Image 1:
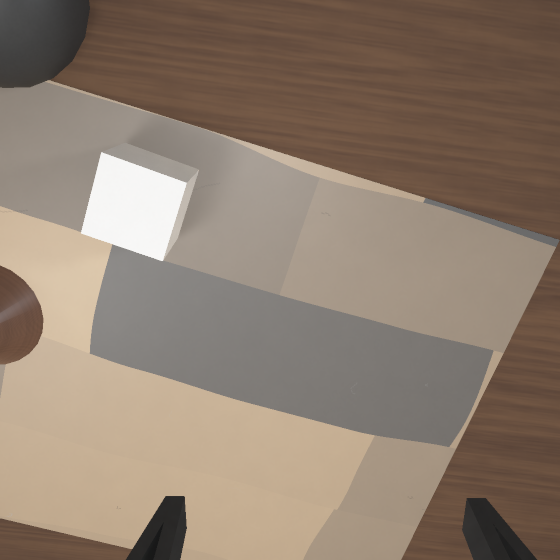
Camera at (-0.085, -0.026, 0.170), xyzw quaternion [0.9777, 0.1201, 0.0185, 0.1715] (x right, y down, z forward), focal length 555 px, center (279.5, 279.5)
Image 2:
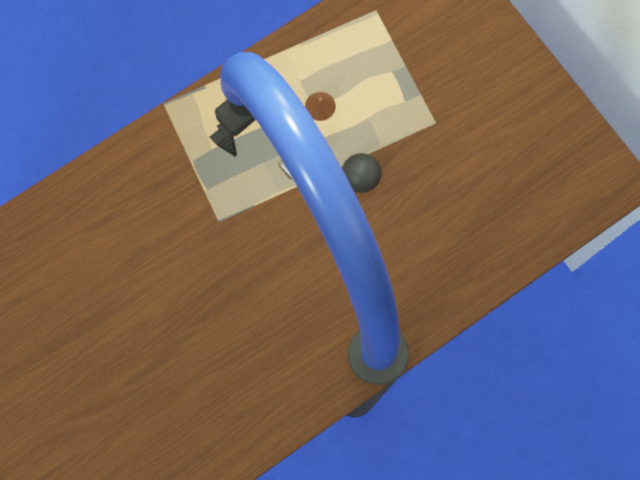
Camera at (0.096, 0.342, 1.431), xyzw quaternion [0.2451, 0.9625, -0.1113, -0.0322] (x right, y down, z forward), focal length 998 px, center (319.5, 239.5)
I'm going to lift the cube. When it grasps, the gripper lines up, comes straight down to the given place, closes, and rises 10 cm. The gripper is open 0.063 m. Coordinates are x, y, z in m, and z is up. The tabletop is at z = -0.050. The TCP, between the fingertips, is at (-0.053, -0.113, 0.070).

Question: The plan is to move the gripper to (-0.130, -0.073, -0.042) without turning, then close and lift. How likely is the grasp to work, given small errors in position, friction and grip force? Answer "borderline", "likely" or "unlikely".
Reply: likely

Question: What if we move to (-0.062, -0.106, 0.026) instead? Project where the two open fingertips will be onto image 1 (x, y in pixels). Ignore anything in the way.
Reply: (183, 376) and (396, 378)

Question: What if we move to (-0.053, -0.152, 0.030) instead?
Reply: (183, 516) and (382, 517)
